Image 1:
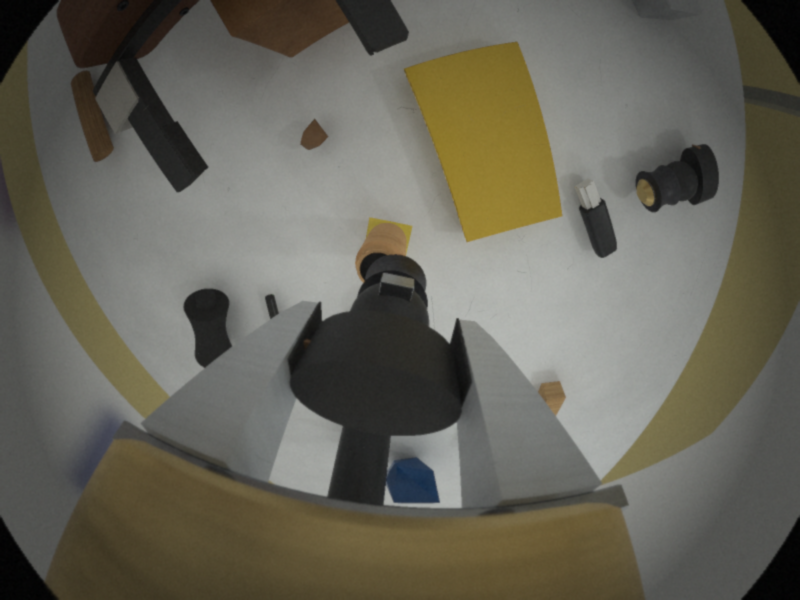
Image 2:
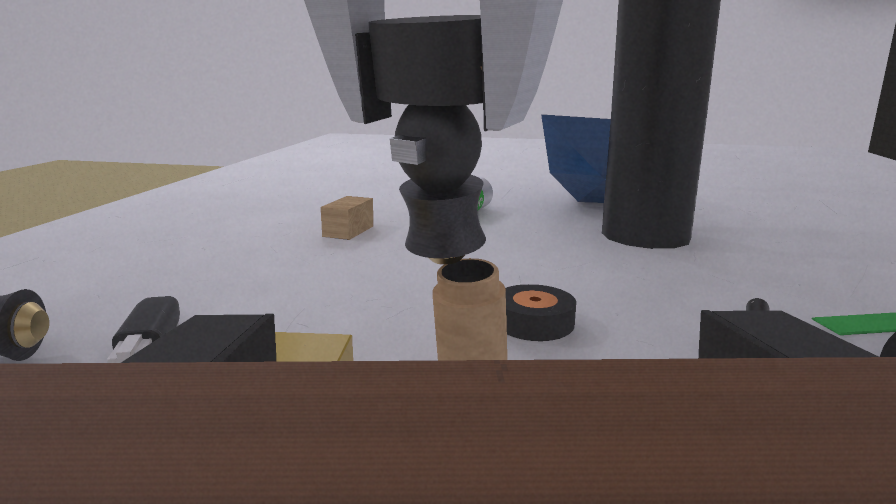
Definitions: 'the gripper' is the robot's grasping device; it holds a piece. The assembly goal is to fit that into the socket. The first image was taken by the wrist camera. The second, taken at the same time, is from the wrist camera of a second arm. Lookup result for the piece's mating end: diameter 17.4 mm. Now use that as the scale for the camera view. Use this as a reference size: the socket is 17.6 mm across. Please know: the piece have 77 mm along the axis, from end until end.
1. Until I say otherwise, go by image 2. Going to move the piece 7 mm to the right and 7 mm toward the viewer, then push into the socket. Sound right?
Yes. It's already straight, so go ahead.
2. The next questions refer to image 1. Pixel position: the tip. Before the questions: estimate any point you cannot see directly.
(396, 278)
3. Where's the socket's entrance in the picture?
(377, 269)
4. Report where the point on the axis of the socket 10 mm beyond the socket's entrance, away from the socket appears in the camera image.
(375, 278)
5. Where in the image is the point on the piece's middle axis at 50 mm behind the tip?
(385, 339)
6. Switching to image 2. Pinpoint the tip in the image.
(446, 257)
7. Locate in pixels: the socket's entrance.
(467, 270)
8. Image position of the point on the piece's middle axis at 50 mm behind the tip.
(435, 111)
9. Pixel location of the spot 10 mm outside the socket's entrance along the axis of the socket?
(466, 243)
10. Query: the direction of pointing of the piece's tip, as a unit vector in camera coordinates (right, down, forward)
[0.07, 0.91, 0.41]
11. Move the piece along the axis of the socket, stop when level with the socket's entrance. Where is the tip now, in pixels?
(447, 263)
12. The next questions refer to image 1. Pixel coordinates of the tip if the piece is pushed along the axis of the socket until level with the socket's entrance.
(396, 276)
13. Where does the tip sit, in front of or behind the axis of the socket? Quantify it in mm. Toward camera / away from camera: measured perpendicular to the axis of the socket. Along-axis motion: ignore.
behind, 1 mm
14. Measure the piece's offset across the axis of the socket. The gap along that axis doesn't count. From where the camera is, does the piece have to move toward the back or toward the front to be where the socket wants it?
front
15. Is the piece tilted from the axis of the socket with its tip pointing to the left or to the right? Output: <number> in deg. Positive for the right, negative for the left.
0.8
